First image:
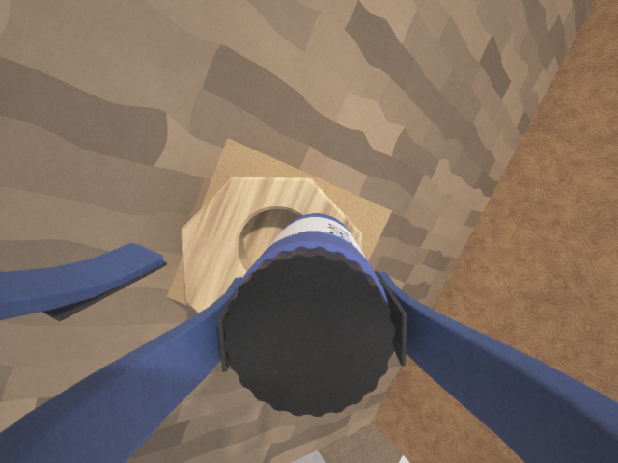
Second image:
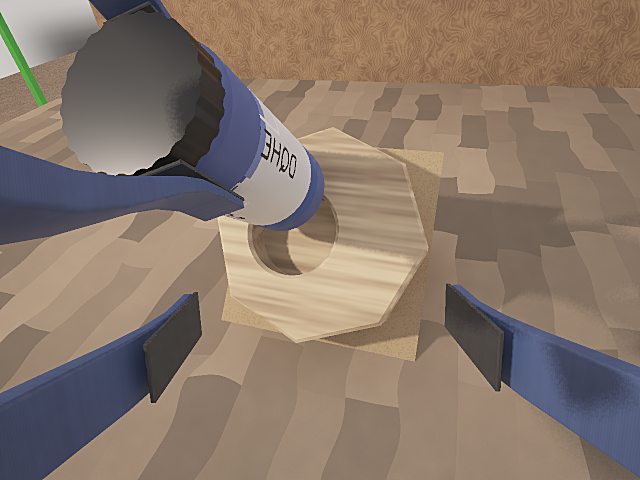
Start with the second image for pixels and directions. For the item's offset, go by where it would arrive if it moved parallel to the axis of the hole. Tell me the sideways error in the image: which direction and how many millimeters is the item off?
Left, 4.4 mm

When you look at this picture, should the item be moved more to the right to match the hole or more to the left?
right

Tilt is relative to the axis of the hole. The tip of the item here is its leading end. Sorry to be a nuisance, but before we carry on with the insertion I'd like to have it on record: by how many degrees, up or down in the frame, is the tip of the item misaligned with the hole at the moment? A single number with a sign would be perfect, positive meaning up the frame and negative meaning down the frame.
+2°

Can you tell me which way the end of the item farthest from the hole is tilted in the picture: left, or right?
Left

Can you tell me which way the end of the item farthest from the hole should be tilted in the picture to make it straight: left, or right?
Right

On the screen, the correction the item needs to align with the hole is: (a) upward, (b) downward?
(b) downward
